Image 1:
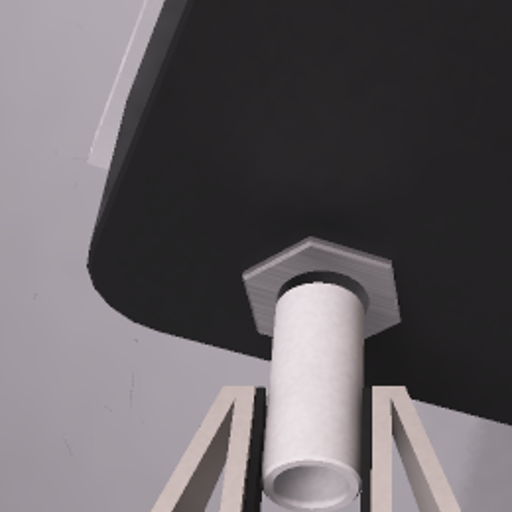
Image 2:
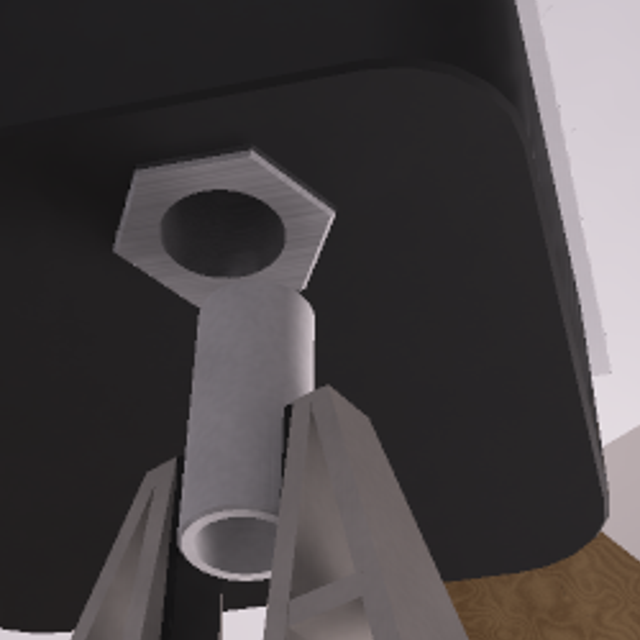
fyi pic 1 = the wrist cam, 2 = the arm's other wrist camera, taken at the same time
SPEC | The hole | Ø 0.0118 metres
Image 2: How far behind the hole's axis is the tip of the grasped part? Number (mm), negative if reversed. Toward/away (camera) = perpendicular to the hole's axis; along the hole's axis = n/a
+4.1

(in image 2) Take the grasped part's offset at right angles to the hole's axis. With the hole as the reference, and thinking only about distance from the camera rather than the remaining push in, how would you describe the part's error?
Further from the camera than the target

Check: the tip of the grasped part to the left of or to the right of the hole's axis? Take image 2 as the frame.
right

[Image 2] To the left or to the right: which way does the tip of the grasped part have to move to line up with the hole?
left
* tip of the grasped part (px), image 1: x=320, y=312
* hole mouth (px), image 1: x=322, y=302
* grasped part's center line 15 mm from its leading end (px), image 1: x=314, y=417
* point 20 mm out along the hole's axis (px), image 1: x=316, y=435
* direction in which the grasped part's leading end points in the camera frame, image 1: [0.00, -0.66, 0.75]
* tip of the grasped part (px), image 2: x=256, y=319
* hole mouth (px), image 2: x=222, y=235
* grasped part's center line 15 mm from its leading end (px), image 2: x=248, y=455
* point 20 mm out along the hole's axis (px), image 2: x=207, y=408
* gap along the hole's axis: 6.4 mm
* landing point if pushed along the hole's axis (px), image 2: x=259, y=268
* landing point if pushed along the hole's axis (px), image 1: x=322, y=272
